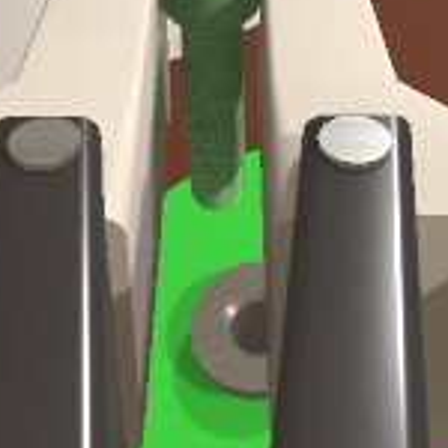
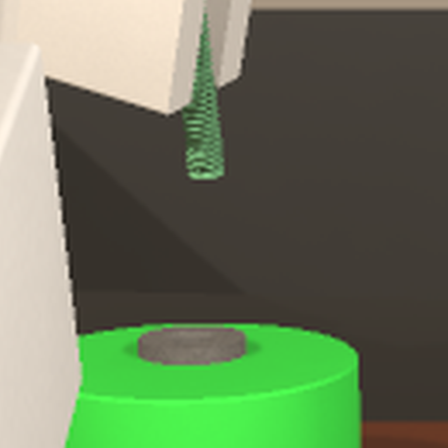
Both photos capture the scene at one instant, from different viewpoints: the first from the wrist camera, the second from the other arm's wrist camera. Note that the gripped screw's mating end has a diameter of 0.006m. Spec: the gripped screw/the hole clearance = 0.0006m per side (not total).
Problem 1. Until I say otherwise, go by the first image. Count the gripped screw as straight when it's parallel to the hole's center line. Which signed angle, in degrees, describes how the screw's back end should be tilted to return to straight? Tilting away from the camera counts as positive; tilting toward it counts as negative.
+3°
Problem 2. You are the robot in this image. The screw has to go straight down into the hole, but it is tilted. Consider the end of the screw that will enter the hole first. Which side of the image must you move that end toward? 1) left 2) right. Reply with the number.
2
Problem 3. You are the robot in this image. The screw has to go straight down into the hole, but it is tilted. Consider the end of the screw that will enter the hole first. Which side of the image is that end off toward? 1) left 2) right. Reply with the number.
1
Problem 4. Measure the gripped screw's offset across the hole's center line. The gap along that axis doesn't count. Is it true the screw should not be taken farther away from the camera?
Yes
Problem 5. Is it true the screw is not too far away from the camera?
No
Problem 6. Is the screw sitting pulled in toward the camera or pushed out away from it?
Pushed out away from the camera, 3.1 mm.
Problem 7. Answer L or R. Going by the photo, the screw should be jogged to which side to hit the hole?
L
